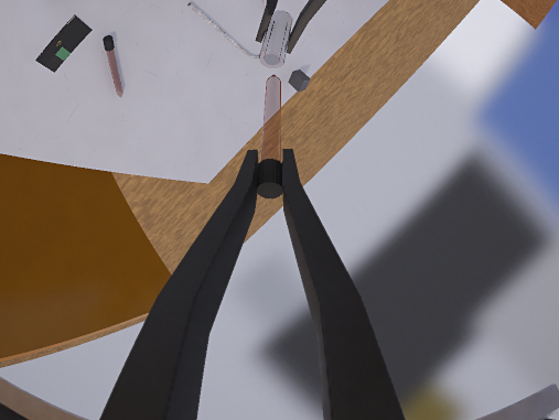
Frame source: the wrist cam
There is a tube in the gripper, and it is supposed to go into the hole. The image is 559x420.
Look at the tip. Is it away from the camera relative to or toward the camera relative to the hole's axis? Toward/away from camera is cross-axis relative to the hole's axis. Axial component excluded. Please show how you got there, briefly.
Tip at [274, 75], hole at [271, 59]
Gap along the axis ≈ 11.1 mm
Pushed straight in, it lands at [276, 63]
Its miss has a component of 2.1 px away from the camera
Scale that way ≈ 1.15 px/mm
Offset = 2.1 / 1.15 = 1.8 mm
=> away
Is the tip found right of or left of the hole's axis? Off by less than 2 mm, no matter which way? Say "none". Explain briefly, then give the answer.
Tip at [274, 75], hole at [271, 59]
Gap along the axis ≈ 11.1 mm
Pushed straight in, it lands at [276, 63]
Its miss has a component of 5.8 px right
Scale that way ≈ 1.63 px/mm
Offset = 5.8 / 1.63 = 3.6 mm
=> right
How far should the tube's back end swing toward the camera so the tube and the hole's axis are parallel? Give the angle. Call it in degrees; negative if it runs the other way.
-17
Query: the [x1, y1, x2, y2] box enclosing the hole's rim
[263, 53, 279, 65]
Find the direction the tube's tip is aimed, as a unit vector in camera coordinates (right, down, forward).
[-0.03, -0.68, 0.73]
